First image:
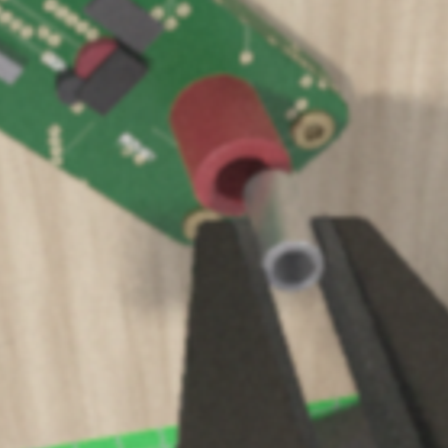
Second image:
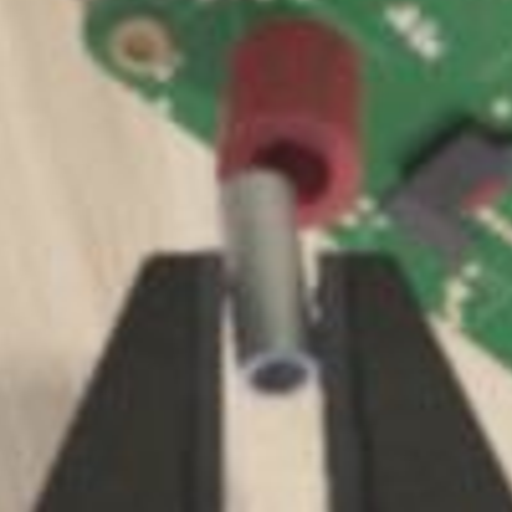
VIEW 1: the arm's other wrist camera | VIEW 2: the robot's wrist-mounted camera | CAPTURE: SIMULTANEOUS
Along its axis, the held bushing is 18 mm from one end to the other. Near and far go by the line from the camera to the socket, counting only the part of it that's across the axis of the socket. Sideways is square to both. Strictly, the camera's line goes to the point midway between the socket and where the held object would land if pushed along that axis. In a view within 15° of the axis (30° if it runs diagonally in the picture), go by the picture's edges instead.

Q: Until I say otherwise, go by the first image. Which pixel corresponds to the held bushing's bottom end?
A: (270, 194)
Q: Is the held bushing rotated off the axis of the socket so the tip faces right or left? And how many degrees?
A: right, 4 deg
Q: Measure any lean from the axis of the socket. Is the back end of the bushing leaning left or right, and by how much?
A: Left, 4°
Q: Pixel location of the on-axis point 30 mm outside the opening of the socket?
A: (319, 352)
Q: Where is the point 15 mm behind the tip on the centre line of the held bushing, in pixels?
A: (289, 255)
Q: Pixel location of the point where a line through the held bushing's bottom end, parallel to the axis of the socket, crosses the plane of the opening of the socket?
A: (263, 178)
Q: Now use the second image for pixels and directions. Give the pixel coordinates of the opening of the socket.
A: (287, 177)
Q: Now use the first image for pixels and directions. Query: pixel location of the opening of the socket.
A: (243, 179)
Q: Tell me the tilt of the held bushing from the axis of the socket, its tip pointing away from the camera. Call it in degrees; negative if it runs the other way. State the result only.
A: 14
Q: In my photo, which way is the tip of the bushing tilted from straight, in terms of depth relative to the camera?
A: Away from the camera
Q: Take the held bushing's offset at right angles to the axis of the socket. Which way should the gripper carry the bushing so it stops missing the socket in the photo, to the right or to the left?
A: It should carry it to the left.
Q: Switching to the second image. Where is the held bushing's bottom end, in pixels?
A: (254, 198)
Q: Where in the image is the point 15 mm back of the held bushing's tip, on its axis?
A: (274, 347)
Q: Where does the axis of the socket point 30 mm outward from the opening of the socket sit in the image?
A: (267, 438)
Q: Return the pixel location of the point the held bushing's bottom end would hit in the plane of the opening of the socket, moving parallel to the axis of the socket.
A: (256, 175)
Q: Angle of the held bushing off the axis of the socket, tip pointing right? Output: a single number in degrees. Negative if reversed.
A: -10
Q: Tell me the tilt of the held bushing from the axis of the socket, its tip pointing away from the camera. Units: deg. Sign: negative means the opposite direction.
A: -11
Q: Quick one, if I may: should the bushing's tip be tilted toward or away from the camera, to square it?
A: Away
